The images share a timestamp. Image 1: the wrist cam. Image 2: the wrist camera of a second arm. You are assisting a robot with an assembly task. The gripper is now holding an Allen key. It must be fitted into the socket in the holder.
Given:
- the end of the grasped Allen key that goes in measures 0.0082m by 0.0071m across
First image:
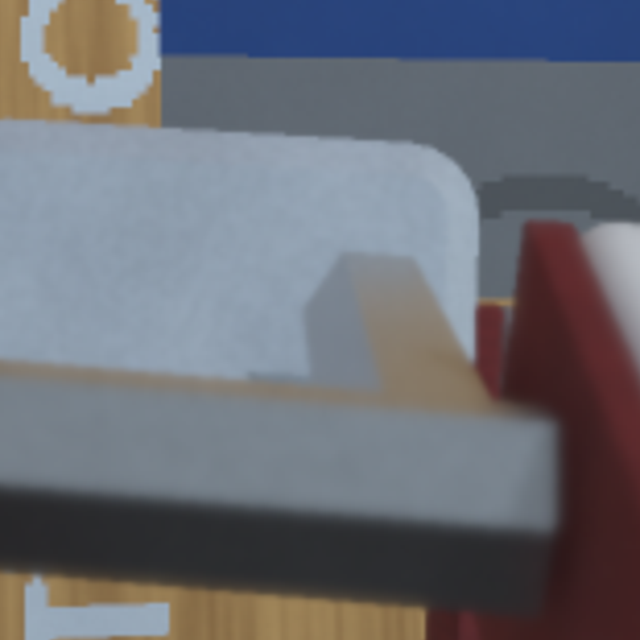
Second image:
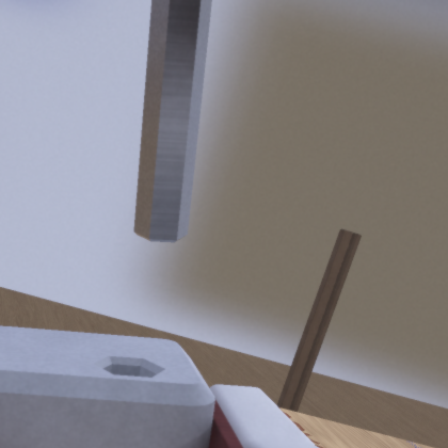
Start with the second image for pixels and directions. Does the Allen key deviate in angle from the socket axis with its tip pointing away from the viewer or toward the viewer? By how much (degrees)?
away, 10°

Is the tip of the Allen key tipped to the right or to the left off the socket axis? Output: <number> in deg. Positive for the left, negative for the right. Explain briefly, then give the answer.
Tip at x=160, y=236
30 mm back along its center line: x=179, y=24
If it were straight, that would be at x=184, y=28
The difference has a component of 5.6 px to the left
At about 7.16 px/mm, that's 5.6 / 7.16 = 0.8 mm
Its back end leans asin(0.8 / 30) = 2° that way, so its tip points to the right
Answer: -2

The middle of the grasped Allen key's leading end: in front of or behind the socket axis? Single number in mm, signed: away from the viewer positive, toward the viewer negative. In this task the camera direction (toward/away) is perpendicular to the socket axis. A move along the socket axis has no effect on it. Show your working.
Tip at x=160, y=236, socket at x=129, y=366
Gap along the axis ≈ 18.5 mm
Pushed straight in, it lands at x=146, y=353
Its miss has a component of 15.0 px away from the viewer
Scale that way ≈ 1.81 px/mm
Offset = 15.0 / 1.81 = 8.3 mm
Answer: 8.3
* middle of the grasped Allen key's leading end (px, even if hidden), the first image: x=373, y=314
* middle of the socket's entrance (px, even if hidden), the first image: x=284, y=448
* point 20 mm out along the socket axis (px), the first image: x=307, y=449
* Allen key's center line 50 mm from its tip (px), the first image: x=419, y=457
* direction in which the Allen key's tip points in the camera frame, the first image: [0.01, 0.02, 1.00]
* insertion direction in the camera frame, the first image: [-0.05, 0.18, 0.98]
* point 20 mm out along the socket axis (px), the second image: x=144, y=230
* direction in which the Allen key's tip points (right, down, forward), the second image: [-0.06, 0.93, 0.37]
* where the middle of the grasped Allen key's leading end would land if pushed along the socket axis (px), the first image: x=345, y=326

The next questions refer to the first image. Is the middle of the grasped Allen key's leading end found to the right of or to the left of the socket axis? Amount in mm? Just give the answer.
right, 4.0 mm

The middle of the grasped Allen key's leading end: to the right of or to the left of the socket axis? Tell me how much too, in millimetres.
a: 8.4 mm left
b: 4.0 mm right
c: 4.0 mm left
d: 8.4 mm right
b
